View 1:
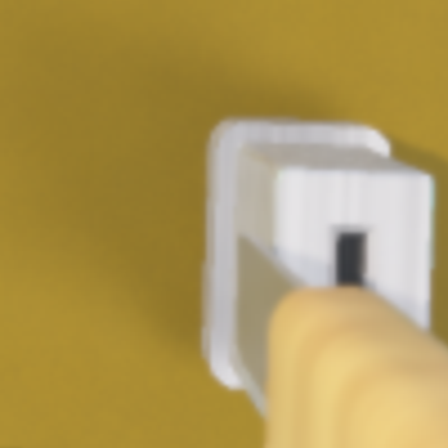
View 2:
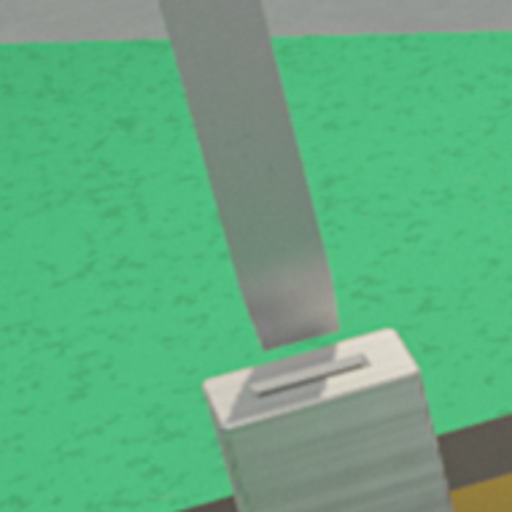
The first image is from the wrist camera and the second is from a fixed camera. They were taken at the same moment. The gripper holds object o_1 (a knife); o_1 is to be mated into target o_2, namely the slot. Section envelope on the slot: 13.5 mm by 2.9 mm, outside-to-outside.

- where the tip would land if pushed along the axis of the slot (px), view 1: x=239, y=287
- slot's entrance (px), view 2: x=309, y=375
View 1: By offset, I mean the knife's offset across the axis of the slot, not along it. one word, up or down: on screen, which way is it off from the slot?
up
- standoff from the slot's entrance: 0 mm
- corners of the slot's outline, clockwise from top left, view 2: x=255, y=386, x=358, y=356, x=363, y=365, x=259, y=394
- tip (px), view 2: x=301, y=340
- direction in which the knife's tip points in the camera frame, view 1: [0.04, -0.02, 1.00]
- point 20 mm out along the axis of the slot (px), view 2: x=270, y=229
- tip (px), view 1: x=239, y=287
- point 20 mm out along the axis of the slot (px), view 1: x=390, y=338
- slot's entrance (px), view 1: x=351, y=304
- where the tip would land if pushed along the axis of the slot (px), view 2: x=301, y=341
